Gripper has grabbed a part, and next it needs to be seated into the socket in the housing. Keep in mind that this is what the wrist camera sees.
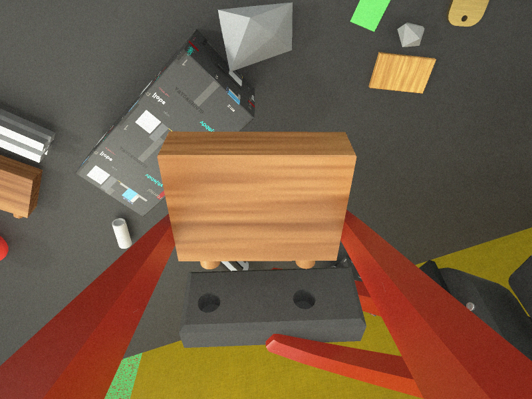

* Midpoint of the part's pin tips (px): (258, 262)
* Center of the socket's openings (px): (256, 300)
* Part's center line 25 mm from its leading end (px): (257, 218)
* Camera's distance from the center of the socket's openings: 15.6 cm
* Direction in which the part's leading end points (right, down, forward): [-0.01, 0.80, 0.60]
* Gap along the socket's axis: 11.3 mm
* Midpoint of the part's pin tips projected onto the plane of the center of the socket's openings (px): (258, 277)
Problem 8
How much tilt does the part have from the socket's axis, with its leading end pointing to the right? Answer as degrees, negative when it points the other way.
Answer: -1
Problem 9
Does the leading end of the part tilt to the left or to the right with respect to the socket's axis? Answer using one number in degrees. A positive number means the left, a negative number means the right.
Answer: 1
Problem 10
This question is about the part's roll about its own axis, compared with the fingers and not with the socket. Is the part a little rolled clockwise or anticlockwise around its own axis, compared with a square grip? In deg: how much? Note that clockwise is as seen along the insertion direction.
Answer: 1° clockwise
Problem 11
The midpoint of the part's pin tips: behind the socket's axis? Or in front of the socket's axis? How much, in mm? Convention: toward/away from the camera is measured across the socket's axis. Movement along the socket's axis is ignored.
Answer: 11.9 mm behind
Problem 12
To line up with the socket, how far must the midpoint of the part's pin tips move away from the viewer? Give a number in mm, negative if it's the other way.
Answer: -11.9
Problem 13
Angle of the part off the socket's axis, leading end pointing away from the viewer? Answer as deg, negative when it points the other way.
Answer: -6
